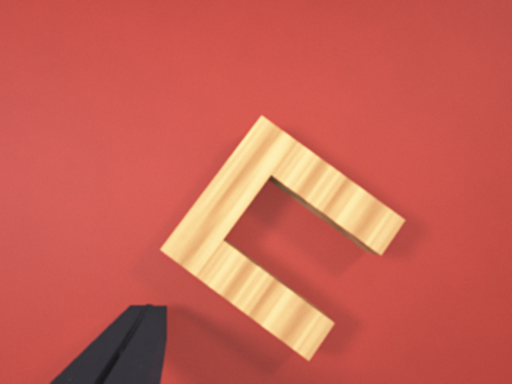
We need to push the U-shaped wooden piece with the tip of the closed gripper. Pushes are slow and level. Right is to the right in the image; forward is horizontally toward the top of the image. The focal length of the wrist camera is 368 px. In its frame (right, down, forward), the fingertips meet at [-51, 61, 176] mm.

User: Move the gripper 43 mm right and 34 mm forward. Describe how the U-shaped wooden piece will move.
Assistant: It slides along with almost no turn.

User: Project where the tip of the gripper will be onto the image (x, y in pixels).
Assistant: [241, 247]

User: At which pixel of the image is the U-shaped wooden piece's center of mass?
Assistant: [272, 227]

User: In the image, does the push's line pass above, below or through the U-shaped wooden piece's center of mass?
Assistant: Through it
